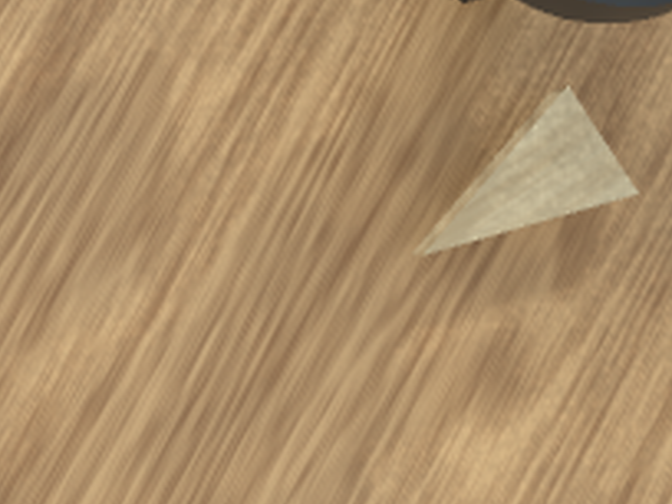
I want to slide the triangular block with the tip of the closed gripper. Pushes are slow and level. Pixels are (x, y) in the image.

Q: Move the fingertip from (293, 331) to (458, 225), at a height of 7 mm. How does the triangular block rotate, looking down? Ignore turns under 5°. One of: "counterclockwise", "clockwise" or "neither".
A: neither
